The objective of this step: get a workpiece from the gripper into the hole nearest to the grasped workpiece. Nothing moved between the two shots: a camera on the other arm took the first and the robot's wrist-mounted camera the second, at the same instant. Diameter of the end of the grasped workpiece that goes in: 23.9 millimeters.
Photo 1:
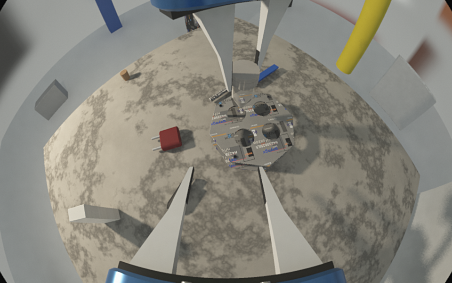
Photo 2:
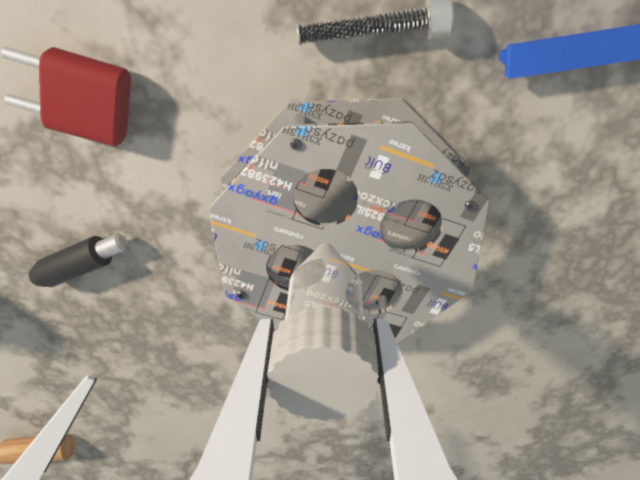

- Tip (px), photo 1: (241, 106)
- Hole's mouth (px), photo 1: (236, 113)
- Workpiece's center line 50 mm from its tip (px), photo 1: (243, 77)
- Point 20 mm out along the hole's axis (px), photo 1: (237, 104)
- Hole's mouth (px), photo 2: (325, 198)
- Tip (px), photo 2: (326, 249)
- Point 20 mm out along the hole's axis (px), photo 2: (325, 224)
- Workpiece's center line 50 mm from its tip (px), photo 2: (323, 352)
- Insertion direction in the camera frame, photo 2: [0.01, -0.56, 0.83]
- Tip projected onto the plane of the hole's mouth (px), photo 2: (326, 214)
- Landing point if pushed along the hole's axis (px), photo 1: (239, 116)
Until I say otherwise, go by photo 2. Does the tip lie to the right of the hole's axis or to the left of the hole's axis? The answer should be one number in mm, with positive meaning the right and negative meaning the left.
0.3
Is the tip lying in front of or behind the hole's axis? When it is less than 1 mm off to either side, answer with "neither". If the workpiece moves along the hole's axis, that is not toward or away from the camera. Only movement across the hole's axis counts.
Behind
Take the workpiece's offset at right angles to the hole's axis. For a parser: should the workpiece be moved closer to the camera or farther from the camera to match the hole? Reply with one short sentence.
It should be moved closer to the camera.
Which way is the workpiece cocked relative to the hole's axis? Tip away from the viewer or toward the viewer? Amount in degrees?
Toward, 1°
